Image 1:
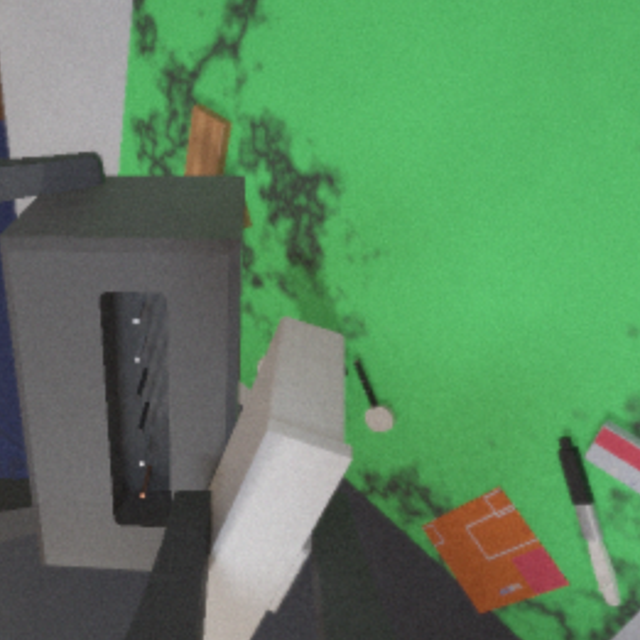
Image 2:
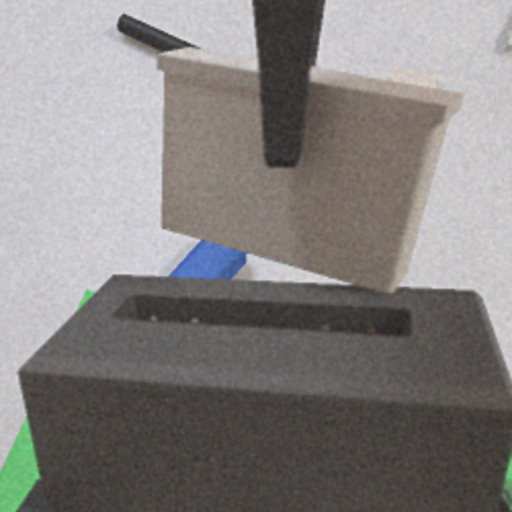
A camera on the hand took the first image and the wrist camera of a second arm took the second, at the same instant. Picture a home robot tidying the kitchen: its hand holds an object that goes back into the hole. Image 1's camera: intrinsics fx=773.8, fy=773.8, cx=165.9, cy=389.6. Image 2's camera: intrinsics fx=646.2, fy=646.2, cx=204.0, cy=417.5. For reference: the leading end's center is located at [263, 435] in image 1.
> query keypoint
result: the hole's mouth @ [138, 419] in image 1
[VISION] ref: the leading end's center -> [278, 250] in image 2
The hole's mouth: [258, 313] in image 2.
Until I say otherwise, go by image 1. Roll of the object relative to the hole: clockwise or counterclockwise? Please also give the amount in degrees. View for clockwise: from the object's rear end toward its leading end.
clockwise, 17.2 degrees

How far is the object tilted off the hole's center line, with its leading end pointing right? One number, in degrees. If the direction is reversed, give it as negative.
+4.0

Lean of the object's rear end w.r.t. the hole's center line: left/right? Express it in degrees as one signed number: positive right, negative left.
-4.0

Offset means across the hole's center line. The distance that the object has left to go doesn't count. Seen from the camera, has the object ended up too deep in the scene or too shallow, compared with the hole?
Too shallow

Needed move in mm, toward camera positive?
-2 mm

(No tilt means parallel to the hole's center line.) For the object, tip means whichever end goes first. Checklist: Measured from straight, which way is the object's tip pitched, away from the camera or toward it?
The tip is pitched 7.3° toward the camera.

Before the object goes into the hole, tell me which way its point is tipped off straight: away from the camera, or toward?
Toward

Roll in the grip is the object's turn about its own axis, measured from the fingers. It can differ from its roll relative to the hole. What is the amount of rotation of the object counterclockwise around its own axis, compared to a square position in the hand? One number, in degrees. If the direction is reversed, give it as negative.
-19.0
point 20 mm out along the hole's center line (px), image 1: [116, 501]
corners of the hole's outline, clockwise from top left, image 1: [98, 291], [166, 292], [171, 528], [114, 525]
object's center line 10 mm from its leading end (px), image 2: [287, 186]
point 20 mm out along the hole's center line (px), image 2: [260, 156]
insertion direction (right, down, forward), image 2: [0.04, 0.85, 0.53]
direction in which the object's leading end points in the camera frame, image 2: [-0.06, 0.79, 0.61]
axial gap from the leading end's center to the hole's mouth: 3 mm
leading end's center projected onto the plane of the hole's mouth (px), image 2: [277, 269]
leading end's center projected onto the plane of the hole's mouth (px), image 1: [263, 424]

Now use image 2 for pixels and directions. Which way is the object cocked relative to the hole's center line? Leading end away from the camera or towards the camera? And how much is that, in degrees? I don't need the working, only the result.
away, 5.6 degrees

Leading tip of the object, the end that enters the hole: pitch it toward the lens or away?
Toward the lens
